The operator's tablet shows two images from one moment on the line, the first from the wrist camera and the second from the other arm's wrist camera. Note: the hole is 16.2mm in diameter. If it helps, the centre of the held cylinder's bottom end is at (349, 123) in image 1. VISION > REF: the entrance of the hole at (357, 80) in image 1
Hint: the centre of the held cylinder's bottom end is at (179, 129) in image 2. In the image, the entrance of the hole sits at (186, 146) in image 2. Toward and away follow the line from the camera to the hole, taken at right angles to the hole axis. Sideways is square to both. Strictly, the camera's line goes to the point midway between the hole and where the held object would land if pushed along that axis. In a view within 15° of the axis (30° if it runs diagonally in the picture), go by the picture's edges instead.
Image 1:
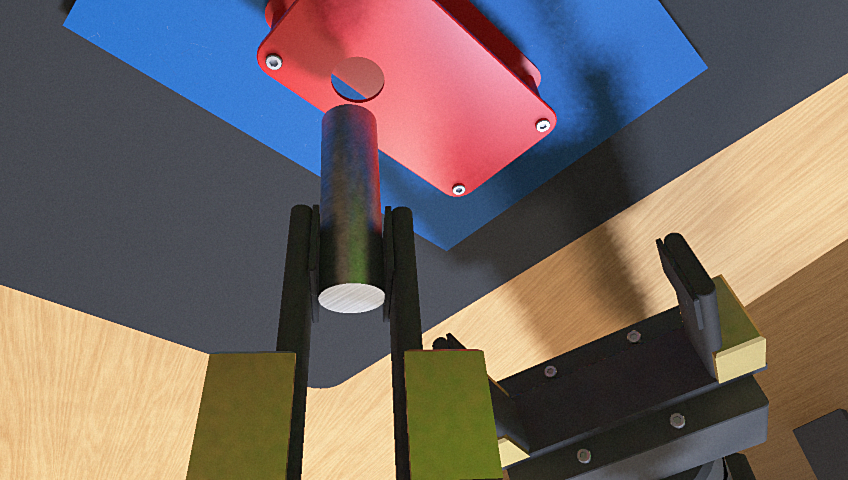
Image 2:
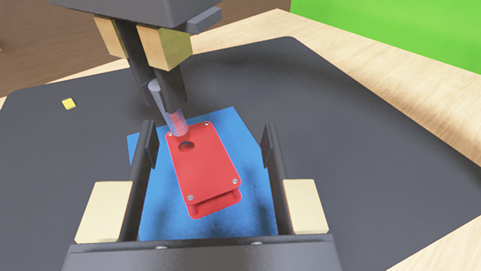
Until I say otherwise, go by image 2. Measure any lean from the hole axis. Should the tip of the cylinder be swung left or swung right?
It should be swung left.
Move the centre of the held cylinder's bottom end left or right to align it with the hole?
right
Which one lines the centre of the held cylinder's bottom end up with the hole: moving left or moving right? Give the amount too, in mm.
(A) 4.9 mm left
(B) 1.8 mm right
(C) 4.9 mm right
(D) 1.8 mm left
B
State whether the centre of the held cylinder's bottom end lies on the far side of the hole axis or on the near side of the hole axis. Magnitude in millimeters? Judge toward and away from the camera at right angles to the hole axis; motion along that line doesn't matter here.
1.8 mm to the far side
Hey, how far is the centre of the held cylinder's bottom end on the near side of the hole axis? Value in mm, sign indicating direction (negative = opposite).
-1.8
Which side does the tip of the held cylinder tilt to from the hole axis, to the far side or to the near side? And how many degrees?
7° to the far side
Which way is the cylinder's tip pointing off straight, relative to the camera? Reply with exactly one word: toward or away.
away
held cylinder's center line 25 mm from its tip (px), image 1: (350, 196)
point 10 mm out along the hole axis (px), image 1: (358, 100)
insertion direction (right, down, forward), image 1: [-0.08, -0.75, 0.65]
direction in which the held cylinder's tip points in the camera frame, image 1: [-0.08, -0.85, 0.53]
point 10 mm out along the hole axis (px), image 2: (184, 138)
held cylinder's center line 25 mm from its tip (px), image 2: (171, 111)
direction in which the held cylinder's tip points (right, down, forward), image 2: [0.08, 0.59, 0.80]
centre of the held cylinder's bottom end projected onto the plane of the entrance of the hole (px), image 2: (184, 145)
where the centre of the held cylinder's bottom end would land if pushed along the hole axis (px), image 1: (349, 80)
